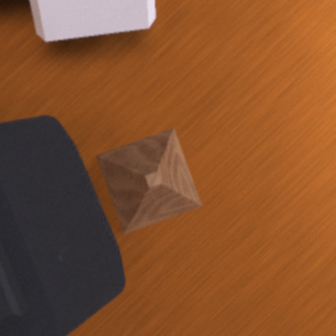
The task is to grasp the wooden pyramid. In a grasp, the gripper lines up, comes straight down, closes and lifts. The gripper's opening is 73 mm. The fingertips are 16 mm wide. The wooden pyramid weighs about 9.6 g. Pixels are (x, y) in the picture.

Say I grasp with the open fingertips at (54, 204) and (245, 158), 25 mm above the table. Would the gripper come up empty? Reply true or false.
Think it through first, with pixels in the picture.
Way in: clear.
The fingers overlap it by 12 mm from their tips.
Width at the pads: 14 mm
Once gripped, the pads press on it about 20° from head-on.
Weight: about 9.6 g
Center of mass: (150, 180), 0 mm horizontally from the middle of where it's gripped
The pads can hold that.
Answer: false
